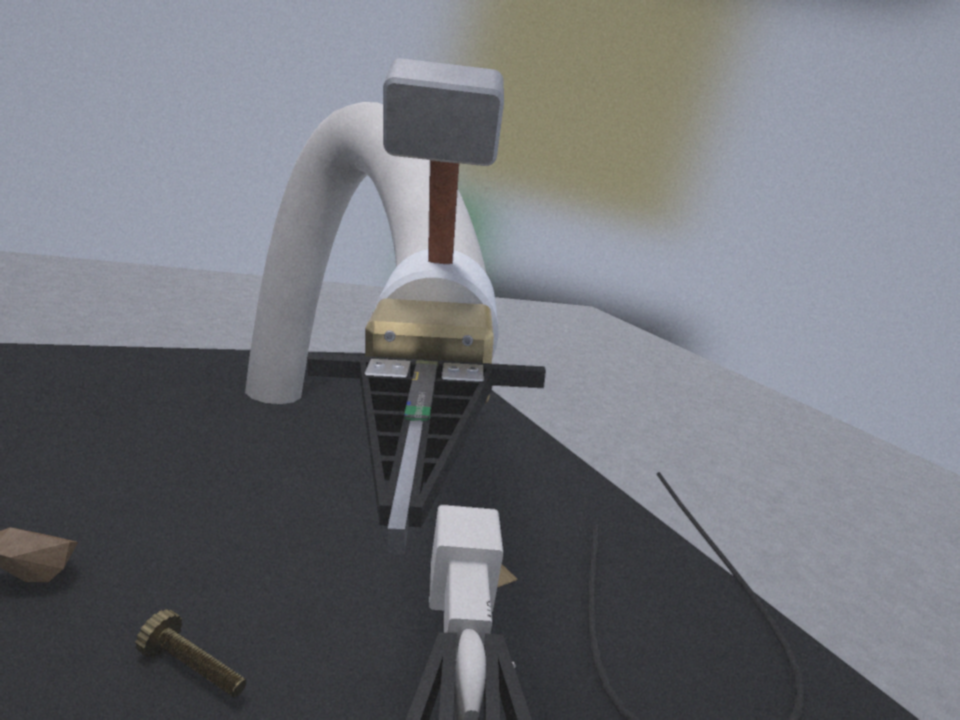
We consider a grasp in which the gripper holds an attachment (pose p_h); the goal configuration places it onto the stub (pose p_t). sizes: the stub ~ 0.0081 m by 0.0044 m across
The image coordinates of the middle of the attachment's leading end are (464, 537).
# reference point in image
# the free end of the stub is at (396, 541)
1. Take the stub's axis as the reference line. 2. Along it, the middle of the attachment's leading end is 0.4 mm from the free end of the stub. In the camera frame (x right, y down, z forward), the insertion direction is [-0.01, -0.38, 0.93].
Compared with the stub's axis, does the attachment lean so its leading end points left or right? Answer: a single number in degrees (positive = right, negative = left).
-2
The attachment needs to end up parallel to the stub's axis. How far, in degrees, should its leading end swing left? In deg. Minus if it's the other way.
-2
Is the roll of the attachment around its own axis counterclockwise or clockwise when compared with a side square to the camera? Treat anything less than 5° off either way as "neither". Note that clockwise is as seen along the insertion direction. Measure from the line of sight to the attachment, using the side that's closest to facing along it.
clockwise
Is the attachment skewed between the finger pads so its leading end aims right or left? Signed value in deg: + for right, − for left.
-3
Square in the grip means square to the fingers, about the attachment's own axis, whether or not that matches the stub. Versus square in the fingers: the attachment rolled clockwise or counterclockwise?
clockwise
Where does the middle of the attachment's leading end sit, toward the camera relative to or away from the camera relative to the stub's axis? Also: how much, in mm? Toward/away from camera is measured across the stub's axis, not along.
toward, 4 mm
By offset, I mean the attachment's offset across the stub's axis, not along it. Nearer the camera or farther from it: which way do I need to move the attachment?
Farther from it.
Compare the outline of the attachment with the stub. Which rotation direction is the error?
Clockwise
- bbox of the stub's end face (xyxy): [387, 528, 404, 554]
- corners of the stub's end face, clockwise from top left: (387, 528), (404, 529), (404, 554), (387, 553)
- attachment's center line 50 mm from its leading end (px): (469, 708)
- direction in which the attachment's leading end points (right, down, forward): [-0.05, -0.38, 0.92]
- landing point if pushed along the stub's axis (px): (464, 536)
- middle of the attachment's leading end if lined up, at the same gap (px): (395, 542)
